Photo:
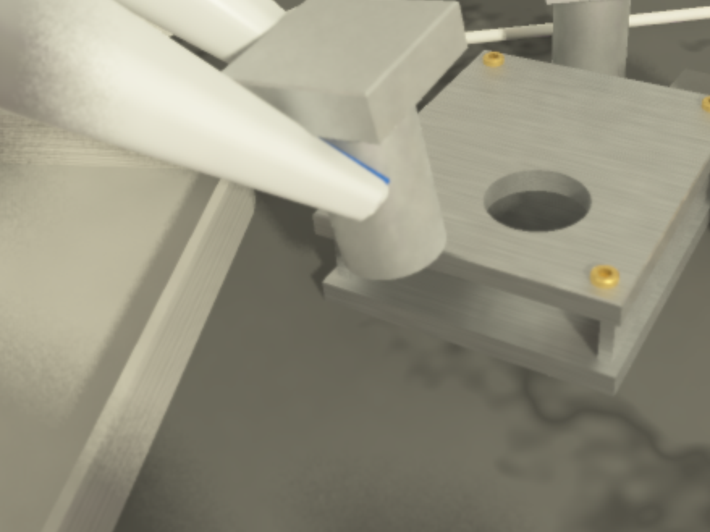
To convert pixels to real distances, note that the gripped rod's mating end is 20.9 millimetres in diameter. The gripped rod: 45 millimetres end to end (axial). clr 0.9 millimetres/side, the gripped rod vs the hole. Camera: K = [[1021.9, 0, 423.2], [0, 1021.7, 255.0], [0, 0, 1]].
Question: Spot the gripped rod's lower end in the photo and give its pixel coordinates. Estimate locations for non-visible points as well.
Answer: (394, 245)

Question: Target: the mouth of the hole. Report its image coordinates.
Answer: (537, 199)

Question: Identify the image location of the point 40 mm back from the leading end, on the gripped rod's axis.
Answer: (343, 65)

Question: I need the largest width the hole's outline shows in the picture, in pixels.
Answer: 108 px

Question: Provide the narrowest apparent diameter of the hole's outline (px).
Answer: 62 px

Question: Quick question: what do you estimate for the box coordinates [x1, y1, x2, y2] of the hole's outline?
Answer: [483, 170, 591, 232]

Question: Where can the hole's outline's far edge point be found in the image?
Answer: (533, 170)

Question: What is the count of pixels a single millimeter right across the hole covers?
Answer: 4.8

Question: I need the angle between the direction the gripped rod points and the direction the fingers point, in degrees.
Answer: 42°

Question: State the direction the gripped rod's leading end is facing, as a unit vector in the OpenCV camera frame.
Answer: [0.20, 0.77, 0.61]

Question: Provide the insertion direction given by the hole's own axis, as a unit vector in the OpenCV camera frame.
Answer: [0.05, 0.79, 0.62]

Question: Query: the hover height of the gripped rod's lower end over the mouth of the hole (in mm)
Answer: 2.9 mm

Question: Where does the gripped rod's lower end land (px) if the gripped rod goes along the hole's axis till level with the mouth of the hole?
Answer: (395, 256)

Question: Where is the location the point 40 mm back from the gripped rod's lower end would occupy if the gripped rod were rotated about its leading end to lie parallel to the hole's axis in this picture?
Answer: (378, 60)

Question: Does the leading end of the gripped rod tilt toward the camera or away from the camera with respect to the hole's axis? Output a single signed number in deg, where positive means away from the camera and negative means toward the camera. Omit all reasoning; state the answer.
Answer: 0

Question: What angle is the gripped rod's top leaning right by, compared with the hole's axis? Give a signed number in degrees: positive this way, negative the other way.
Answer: -9

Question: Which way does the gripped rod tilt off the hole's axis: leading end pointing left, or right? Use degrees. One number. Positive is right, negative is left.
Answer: +9

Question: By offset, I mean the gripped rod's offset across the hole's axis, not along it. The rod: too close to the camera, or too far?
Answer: Too close

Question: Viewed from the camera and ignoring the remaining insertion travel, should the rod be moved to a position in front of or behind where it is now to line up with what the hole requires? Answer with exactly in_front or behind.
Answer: behind
